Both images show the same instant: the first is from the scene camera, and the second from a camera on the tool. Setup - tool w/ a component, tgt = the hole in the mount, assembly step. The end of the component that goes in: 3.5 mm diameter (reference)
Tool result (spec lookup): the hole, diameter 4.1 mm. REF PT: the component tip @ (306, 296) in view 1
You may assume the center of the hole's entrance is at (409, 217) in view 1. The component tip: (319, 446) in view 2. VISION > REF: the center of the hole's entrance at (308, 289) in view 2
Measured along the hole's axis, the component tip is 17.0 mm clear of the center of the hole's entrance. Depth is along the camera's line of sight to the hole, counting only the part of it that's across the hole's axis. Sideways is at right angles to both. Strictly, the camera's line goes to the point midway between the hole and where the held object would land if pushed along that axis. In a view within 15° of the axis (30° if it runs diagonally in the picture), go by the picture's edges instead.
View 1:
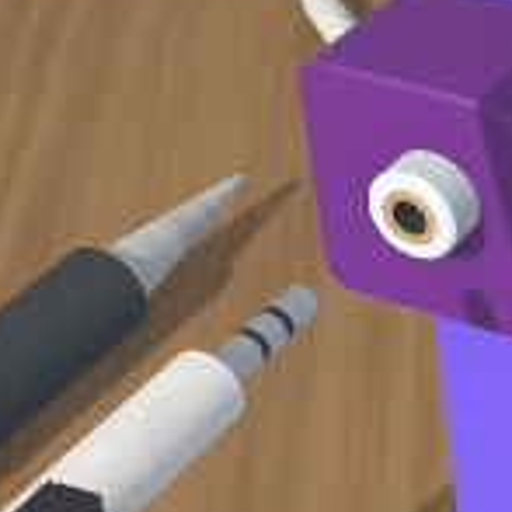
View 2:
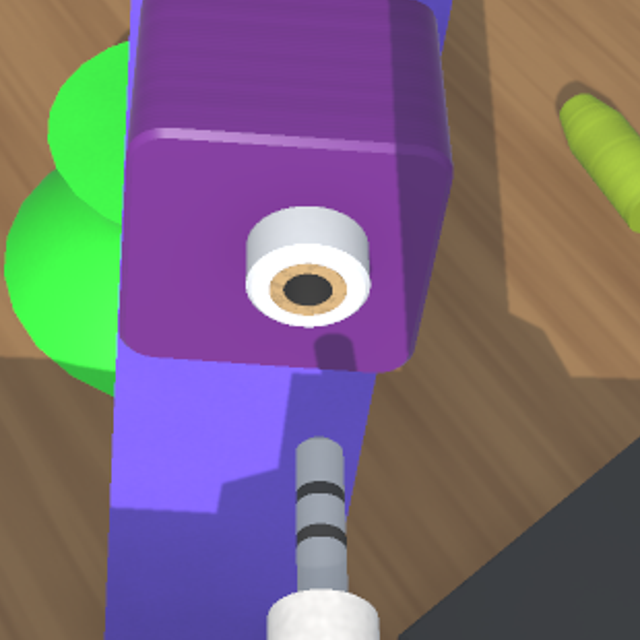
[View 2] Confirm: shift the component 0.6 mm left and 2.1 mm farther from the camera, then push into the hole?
Yes. It's already straight, so go ahead.
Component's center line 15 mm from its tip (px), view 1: (201, 392)
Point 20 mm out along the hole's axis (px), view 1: (286, 332)
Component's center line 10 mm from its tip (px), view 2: (321, 566)
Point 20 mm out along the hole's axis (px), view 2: (311, 497)
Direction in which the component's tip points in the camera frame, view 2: [0.05, -0.64, 0.76]
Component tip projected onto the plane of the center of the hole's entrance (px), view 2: (315, 273)
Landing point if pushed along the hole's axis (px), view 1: (410, 201)
